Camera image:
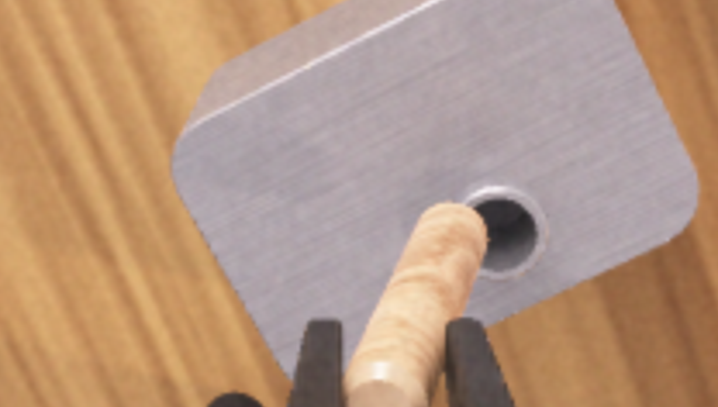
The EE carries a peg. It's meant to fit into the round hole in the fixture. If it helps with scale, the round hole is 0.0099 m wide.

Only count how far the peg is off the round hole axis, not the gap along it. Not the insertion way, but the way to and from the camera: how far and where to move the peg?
3.3 mm farther from the camera
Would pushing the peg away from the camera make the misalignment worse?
No
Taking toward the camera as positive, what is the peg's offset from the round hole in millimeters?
3.3 mm
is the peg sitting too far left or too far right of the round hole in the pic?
too far left
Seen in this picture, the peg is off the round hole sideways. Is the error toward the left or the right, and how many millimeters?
Toward the left, 5.7 mm
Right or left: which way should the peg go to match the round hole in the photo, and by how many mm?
Right, 5.7 mm
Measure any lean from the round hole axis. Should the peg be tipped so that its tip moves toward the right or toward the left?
Its tip should move toward the left.
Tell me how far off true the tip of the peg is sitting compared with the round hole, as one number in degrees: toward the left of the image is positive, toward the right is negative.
-8°
